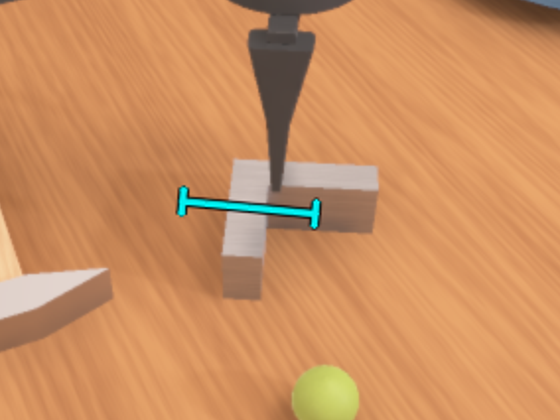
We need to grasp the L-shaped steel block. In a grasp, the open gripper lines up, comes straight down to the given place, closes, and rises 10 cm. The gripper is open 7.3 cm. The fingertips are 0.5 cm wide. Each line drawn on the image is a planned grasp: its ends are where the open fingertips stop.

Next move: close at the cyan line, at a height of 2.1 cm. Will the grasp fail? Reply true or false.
false
